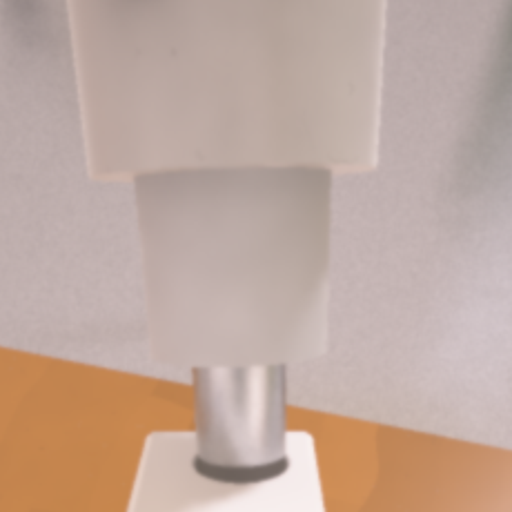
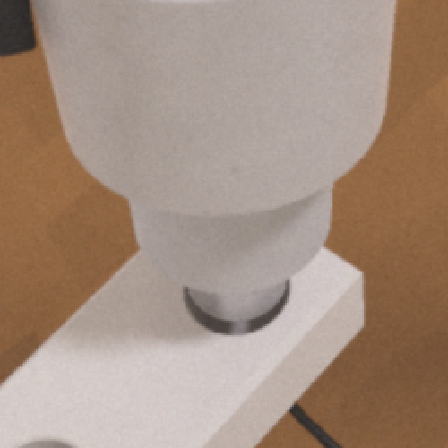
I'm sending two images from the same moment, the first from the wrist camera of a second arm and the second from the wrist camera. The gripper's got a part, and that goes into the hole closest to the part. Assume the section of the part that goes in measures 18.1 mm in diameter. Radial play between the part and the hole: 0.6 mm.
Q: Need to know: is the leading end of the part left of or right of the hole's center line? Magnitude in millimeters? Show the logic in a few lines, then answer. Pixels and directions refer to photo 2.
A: Tip at [237, 283], hole at [236, 287]
Gap along the axis ≈ 1.4 mm
Pushed straight in, it lands at [238, 286]
Its miss has a component of 1.5 px right
Scale that way ≈ 5.43 px/mm
Offset = 1.5 / 5.43 = 0.3 mm
Final answer: right, 0.3 mm
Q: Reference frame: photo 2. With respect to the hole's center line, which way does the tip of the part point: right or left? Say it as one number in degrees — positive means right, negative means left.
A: -6
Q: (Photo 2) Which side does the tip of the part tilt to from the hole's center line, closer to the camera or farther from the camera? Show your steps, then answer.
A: If it were straight, the part would be seen about 31° from end-on
It's seen about 37° from end-on
Its tail end leans 37 - 31 = 6° farther from the camera, so its tip points closer to the camera
Final answer: closer
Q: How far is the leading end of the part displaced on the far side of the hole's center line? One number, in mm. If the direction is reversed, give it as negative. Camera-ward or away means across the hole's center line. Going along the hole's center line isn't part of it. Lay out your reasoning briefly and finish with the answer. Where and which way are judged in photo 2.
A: Photo 2: tip at [237, 283], hole at [236, 287]
Photo 1: tip at [241, 454], hole at [241, 461]
Let g be the gap along the axis, d the offset away from photo 2's camera, and s the offset to the right in photo 2
s ≈ 0.3 mm
In photo 2 it looks 0.8 mm out along the axis: 0.51 g + 0.86 d = 0.8
In photo 1 it looks 1.4 mm out along the axis: 0.92 g + 0.24 d + 0.32 s = 1.4
Solving: g = 1.4 mm, d = 0.1 mm
Final answer: 0.1
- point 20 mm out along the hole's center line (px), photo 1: [240, 357]
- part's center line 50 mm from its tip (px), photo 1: [231, 141]
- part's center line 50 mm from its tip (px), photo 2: [221, 71]
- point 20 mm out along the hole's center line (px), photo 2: [221, 228]
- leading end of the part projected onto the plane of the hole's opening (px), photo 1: [241, 461]
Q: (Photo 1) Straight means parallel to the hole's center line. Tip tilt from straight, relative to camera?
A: 8° toward the camera.
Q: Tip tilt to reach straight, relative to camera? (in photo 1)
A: 8° away from the camera.
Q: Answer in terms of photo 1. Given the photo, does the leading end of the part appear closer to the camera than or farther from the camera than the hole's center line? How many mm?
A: farther, 0.3 mm
